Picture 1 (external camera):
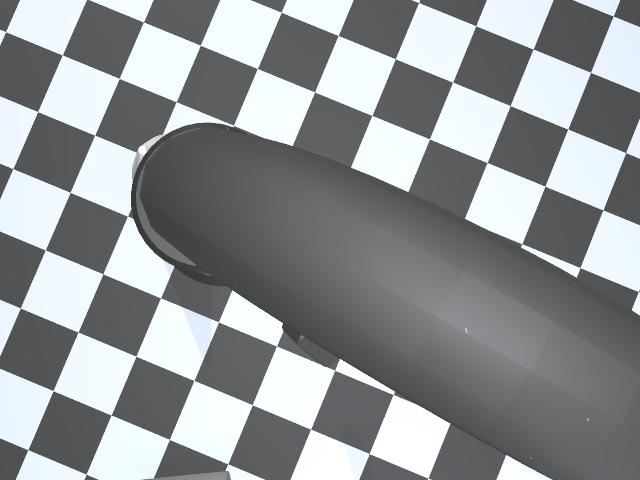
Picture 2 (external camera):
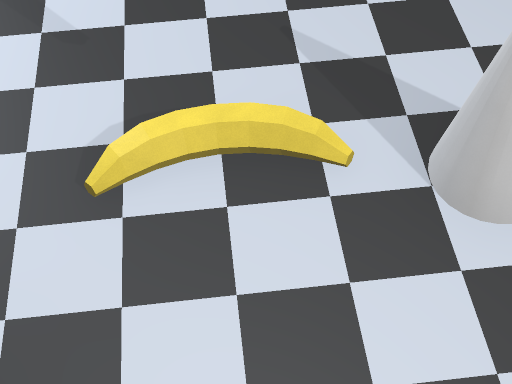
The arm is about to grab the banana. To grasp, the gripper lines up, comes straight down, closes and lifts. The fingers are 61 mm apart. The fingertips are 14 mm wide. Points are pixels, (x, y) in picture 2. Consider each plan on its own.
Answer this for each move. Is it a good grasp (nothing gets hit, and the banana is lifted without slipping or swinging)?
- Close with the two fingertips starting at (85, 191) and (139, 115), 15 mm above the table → No
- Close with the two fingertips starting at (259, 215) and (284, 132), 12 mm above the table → No
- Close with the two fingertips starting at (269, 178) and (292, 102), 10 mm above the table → Yes
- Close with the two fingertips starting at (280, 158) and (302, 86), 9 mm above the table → Yes
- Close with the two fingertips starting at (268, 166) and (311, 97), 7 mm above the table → Yes
